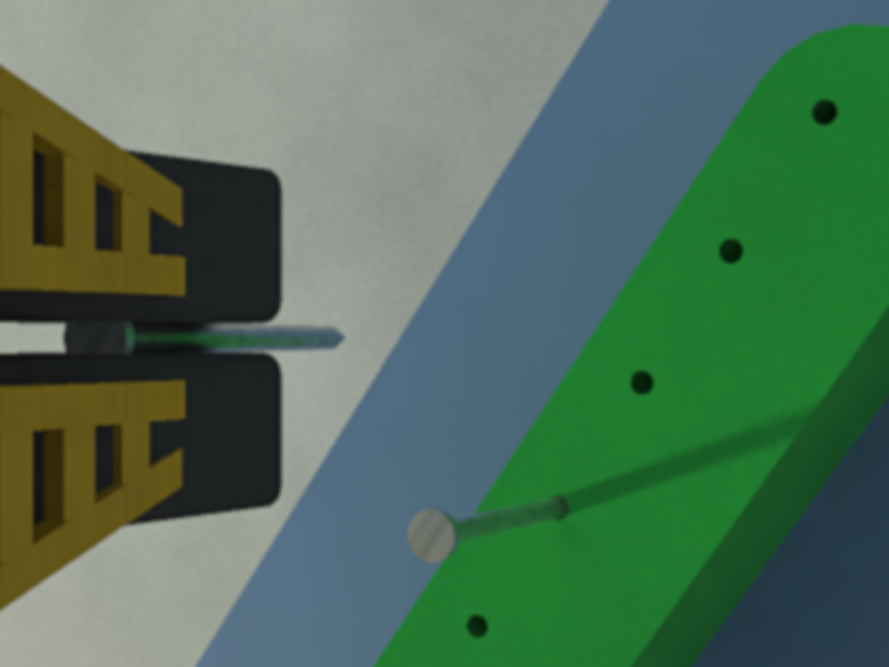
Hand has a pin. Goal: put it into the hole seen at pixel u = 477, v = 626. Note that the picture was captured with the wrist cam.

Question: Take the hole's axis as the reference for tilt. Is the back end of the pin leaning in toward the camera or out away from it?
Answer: toward
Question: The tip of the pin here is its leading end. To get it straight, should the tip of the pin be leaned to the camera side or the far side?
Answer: Lean it 8° to the camera side.
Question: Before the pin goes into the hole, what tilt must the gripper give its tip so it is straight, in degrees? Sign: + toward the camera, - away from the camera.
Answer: +8°
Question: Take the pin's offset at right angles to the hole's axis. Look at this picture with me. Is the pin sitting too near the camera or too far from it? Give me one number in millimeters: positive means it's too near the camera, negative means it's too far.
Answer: +8.1 mm
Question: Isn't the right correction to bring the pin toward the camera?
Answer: No
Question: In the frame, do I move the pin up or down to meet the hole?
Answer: down
